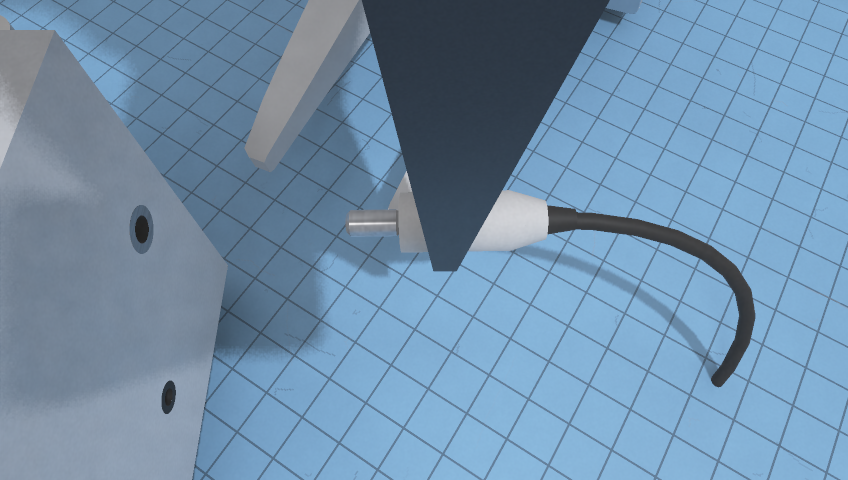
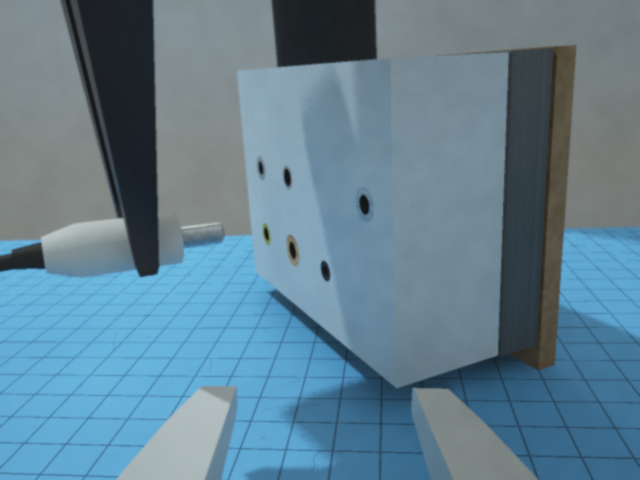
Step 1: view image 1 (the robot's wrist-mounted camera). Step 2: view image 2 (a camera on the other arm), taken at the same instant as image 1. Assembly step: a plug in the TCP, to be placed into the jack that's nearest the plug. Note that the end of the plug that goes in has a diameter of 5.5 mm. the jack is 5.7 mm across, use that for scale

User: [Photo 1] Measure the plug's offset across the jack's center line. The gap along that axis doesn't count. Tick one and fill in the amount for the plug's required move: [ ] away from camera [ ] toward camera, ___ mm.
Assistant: Toward camera, 1.1 mm

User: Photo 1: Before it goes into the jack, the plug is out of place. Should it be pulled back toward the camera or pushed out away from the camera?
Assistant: Pulled back

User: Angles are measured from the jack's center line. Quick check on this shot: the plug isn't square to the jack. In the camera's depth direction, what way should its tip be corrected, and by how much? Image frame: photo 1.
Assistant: Toward the camera, 2°

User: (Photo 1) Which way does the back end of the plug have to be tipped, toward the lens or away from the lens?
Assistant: Away from the lens

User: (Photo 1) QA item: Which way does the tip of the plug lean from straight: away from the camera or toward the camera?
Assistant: The tip leans 2° away from the camera.

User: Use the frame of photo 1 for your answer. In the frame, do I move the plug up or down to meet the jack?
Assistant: down
